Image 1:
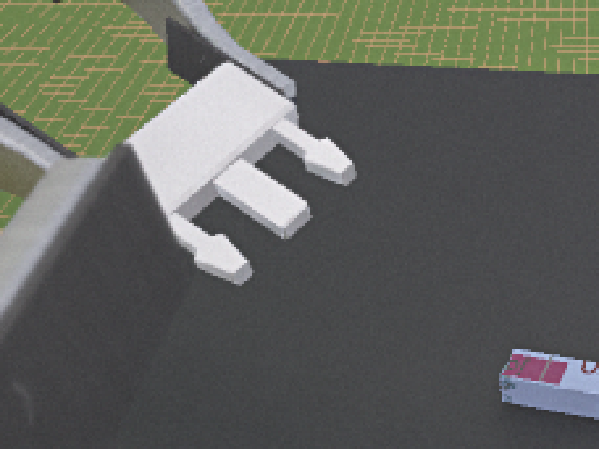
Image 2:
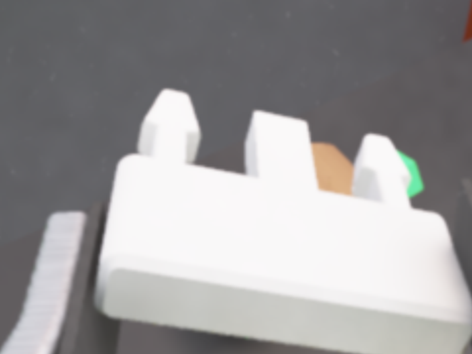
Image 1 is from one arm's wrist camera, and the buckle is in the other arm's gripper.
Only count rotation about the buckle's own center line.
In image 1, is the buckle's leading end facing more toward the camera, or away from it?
Toward

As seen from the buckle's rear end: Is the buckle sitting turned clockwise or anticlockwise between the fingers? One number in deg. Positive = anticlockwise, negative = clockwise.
-17

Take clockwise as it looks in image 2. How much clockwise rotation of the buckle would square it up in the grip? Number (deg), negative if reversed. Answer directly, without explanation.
-17

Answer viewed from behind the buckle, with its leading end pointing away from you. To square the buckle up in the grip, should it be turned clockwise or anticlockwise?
Anticlockwise
